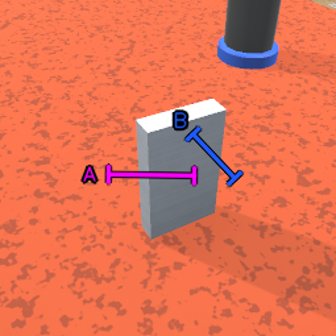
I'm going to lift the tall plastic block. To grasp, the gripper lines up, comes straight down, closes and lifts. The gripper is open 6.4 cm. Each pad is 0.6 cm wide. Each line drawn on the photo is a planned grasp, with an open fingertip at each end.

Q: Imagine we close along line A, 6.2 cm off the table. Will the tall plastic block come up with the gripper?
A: No.
